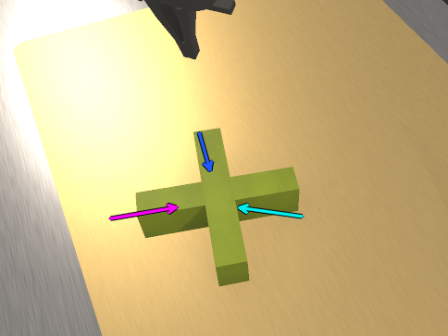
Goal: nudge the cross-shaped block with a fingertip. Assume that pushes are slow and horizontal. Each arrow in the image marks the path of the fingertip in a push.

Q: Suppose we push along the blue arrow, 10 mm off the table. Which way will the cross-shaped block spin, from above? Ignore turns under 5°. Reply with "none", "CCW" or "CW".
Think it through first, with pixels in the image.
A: The push goes from [199, 133] to [209, 169].
In the image, it goes mostly down.
The center of mass is at [219, 202].
The push's line passes through the center of mass.
Pushing down, through the center of mass, slides it with almost no turn.
Answer: none
